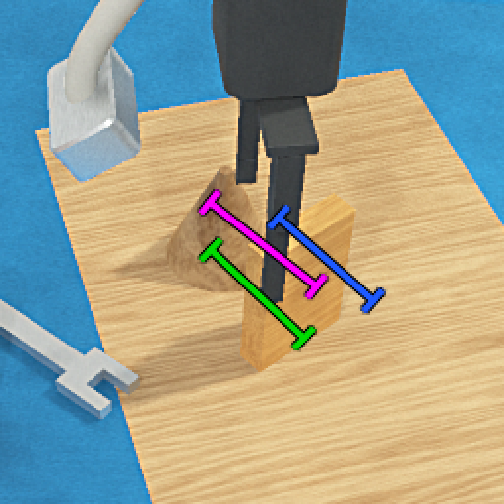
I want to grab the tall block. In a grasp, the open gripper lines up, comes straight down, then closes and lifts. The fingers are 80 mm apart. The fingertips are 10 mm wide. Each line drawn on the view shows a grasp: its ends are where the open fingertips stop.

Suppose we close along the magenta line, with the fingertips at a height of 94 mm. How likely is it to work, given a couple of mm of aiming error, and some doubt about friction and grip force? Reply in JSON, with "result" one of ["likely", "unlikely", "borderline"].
{"result": "unlikely"}
